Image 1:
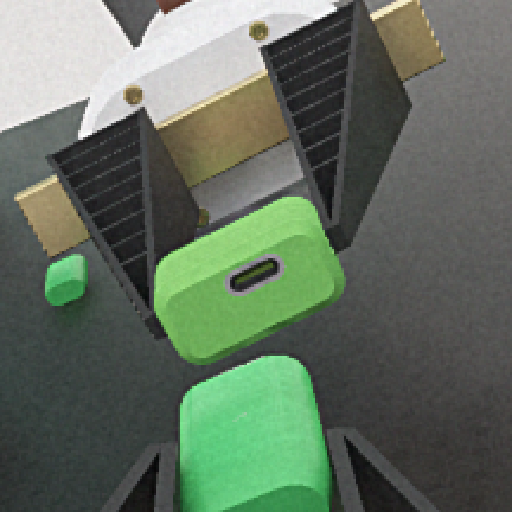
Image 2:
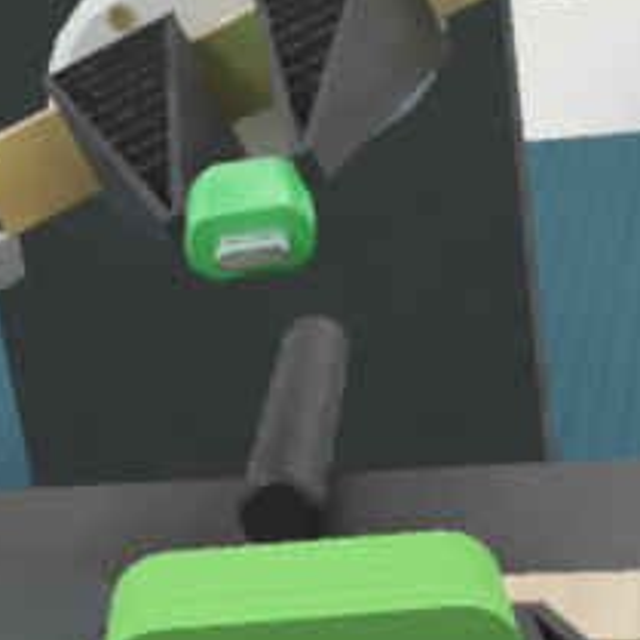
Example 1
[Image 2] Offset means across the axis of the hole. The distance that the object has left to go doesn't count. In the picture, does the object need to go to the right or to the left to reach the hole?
It needs to go to the right.
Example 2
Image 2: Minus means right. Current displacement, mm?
1.4 mm
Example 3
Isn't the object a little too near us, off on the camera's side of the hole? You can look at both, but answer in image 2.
Yes
